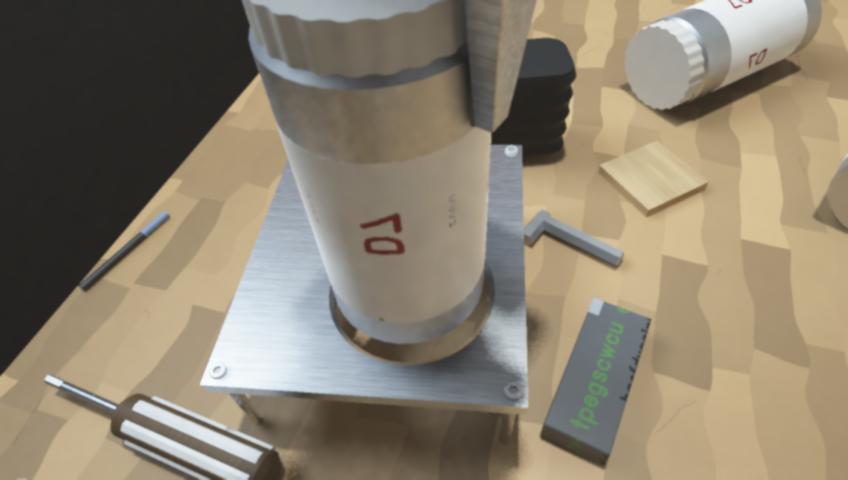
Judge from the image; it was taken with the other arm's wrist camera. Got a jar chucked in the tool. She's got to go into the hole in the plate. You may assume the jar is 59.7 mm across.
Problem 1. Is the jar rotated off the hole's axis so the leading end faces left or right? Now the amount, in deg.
0°

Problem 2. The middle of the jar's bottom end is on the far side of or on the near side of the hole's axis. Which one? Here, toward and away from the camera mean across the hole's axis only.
Near side

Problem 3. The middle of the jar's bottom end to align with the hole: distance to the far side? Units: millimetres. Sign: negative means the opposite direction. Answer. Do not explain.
6.0

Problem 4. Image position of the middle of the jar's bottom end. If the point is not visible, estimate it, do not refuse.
(409, 279)

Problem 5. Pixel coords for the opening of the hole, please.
(411, 288)

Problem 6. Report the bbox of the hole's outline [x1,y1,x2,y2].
[333, 229, 489, 360]

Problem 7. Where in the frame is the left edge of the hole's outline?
(333, 299)

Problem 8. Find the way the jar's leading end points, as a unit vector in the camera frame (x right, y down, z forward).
[0.05, 0.64, 0.77]

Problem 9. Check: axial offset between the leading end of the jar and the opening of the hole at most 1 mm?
No

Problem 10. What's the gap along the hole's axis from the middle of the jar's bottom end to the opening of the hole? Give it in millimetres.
15.0 mm

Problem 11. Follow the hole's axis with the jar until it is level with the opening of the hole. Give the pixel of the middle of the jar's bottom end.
(412, 300)
